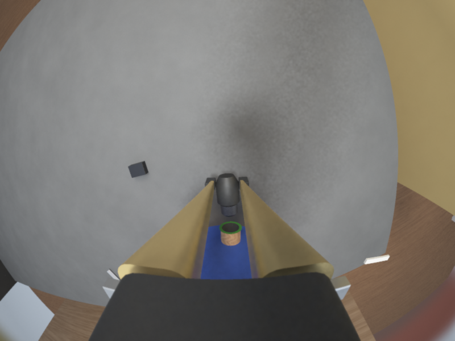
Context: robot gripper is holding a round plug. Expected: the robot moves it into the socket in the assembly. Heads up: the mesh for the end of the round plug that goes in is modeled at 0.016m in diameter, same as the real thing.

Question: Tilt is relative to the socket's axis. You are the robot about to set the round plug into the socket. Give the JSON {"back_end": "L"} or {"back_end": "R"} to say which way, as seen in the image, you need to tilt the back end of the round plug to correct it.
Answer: {"back_end": "R"}
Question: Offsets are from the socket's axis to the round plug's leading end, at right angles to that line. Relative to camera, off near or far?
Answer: Far
